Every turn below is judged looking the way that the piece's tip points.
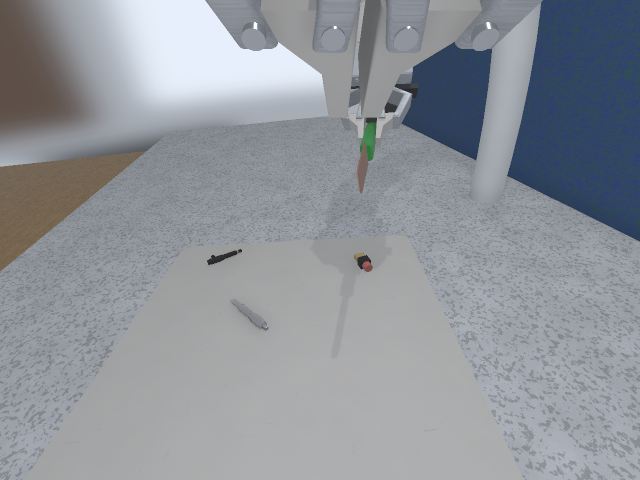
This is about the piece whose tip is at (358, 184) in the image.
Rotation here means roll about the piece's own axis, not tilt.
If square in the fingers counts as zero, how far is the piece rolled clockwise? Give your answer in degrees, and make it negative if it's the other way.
7
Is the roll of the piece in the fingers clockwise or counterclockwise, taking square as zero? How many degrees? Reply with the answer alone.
7° clockwise
